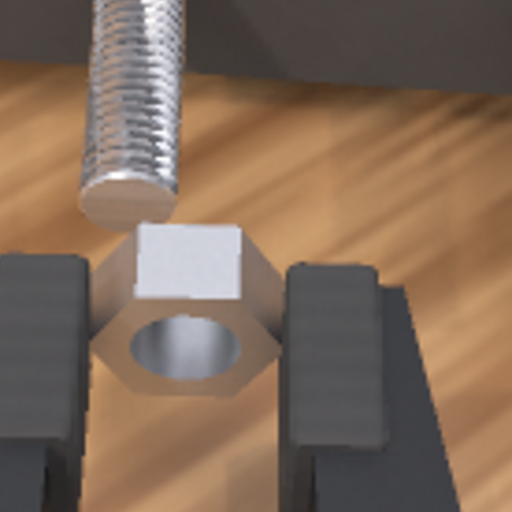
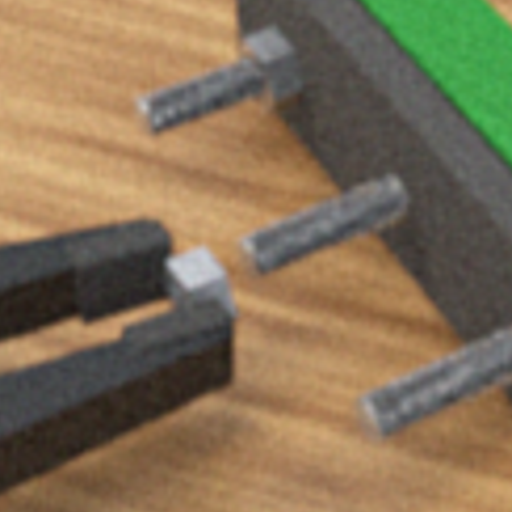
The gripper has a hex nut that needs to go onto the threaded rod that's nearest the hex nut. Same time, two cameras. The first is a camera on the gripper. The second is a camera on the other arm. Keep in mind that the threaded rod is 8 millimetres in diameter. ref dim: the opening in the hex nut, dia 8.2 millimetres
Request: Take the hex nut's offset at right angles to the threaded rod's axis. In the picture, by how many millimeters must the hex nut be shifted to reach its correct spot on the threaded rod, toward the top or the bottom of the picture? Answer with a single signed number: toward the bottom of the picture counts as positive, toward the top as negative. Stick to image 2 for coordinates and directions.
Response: -3 mm
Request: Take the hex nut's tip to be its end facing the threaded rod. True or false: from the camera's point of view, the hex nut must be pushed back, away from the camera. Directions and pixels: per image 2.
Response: True
